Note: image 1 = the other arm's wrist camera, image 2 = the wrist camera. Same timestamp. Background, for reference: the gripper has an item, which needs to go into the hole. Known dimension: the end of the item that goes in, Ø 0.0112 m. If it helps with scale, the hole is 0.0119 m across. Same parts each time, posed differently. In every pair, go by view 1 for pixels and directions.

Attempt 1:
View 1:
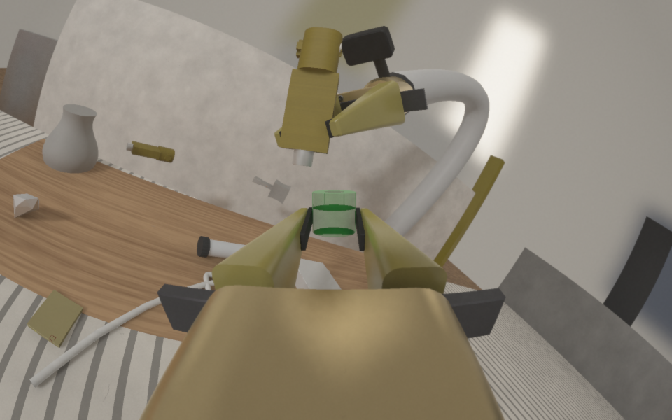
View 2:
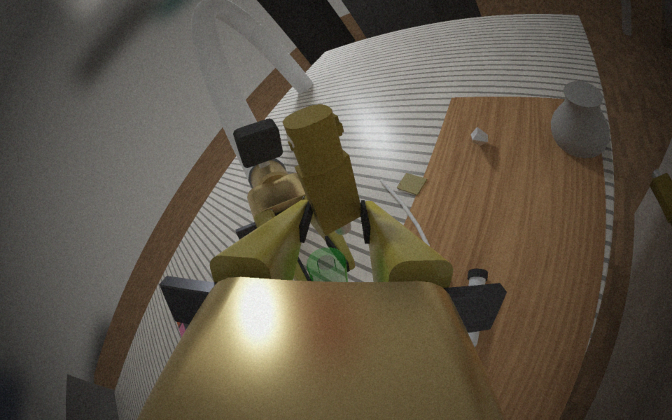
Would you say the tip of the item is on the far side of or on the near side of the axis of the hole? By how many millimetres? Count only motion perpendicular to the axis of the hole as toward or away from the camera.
6.3 mm to the near side

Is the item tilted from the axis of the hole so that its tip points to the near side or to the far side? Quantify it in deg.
1.2° to the far side

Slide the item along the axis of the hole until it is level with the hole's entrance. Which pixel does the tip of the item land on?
(302, 192)

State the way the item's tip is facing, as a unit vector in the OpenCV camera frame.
[-0.15, 0.97, 0.17]

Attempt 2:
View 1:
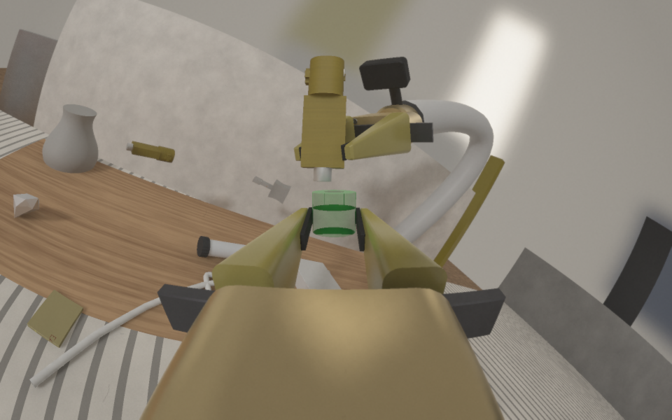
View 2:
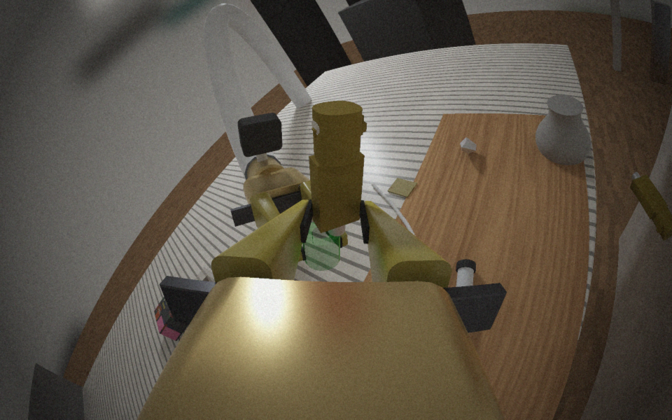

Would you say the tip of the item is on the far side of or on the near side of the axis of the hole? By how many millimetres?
8.4 mm to the far side

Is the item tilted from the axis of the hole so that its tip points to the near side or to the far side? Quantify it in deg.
3.7° to the near side

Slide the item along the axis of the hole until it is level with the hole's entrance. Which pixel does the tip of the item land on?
(322, 190)

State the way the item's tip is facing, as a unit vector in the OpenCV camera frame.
[-0.03, 0.99, 0.10]

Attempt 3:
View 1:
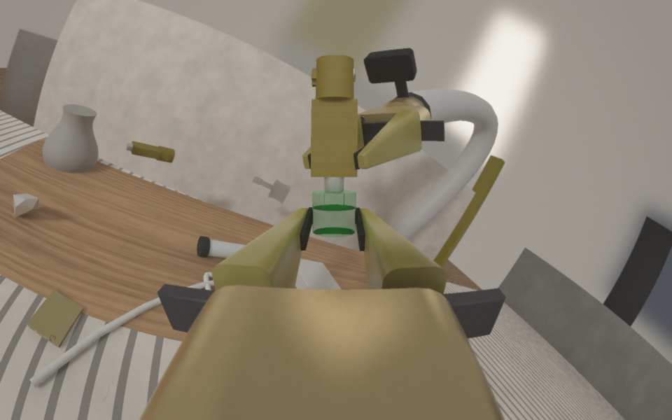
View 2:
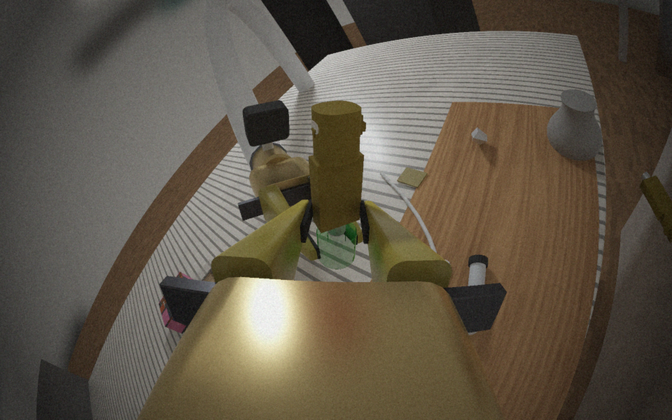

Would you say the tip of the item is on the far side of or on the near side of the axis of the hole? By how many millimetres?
0.0 mm

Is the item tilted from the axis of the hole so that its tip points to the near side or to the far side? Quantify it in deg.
0.0°

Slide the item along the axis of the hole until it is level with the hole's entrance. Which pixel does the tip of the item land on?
(334, 191)

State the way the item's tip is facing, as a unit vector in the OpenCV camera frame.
[-0.01, 0.99, 0.16]

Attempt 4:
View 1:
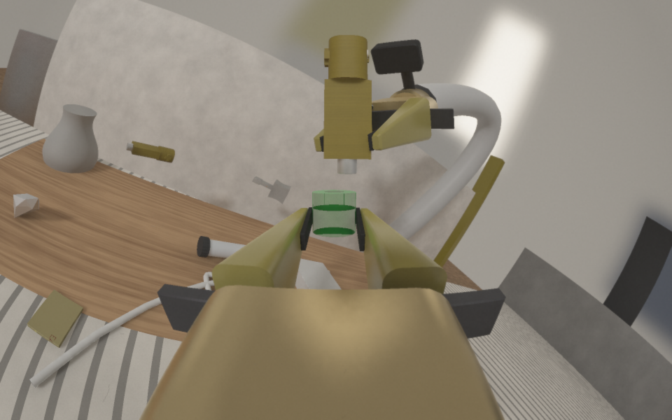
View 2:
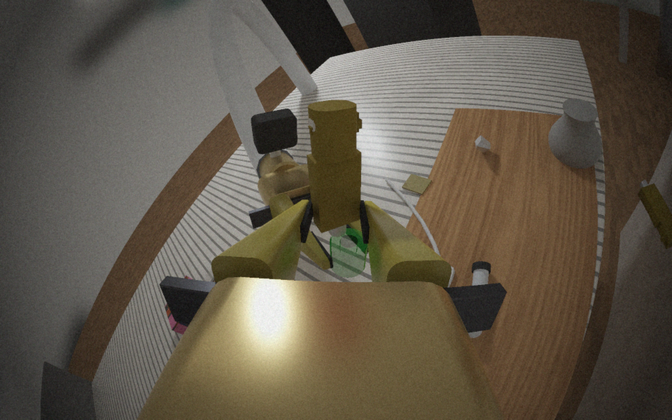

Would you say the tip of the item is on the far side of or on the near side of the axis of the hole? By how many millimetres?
2.3 mm to the near side

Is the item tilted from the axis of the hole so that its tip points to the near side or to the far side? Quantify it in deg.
3.7° to the far side

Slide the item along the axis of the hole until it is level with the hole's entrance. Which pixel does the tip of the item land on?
(346, 192)

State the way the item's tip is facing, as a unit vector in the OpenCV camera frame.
[-0.01, 0.97, 0.23]

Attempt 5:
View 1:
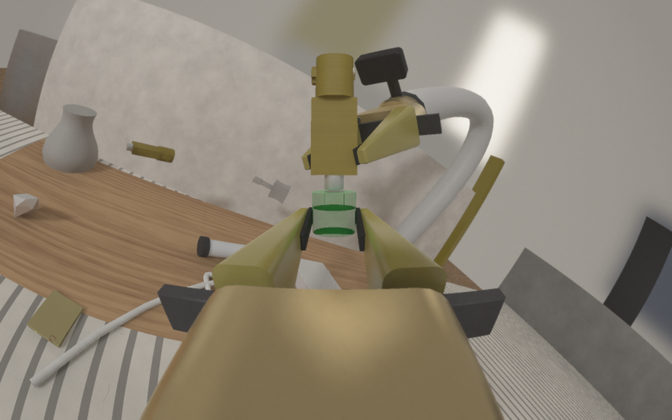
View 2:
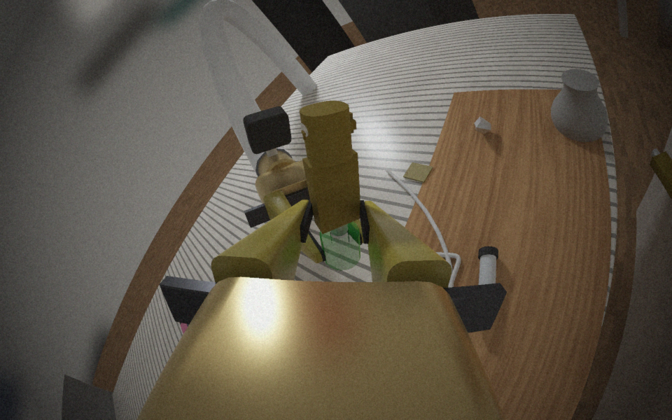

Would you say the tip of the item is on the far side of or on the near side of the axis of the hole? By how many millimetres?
0.2 mm to the near side

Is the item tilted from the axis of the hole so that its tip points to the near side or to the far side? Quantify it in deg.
0.0°

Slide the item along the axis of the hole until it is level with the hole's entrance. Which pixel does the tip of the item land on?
(334, 191)

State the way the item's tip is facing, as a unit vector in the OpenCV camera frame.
[-0.01, 0.99, 0.16]

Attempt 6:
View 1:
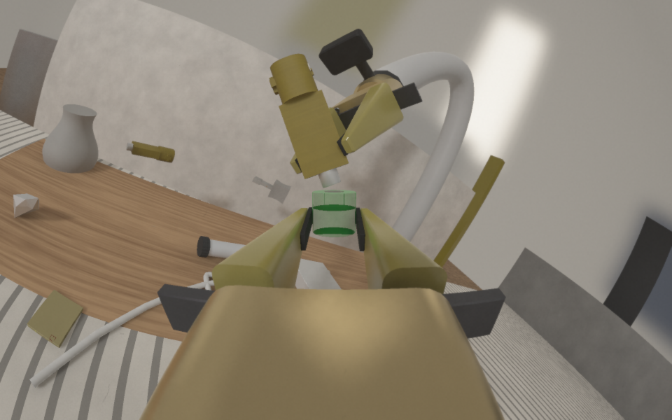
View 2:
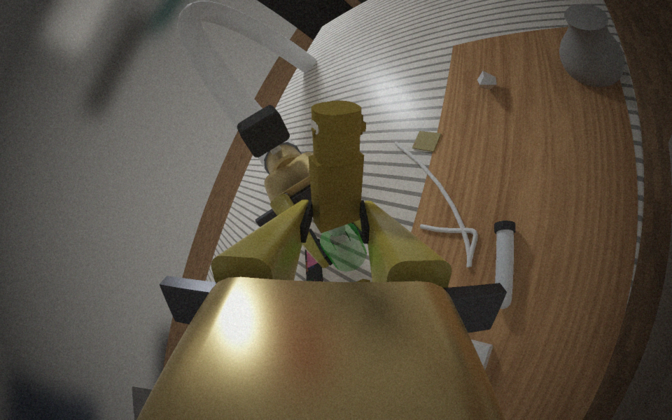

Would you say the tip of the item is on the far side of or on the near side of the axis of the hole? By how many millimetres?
2.2 mm to the near side

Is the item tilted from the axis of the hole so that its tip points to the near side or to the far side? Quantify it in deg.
1.3° to the near side

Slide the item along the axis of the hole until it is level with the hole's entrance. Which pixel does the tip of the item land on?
(332, 191)

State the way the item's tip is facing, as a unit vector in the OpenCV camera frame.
[0.34, 0.93, 0.14]
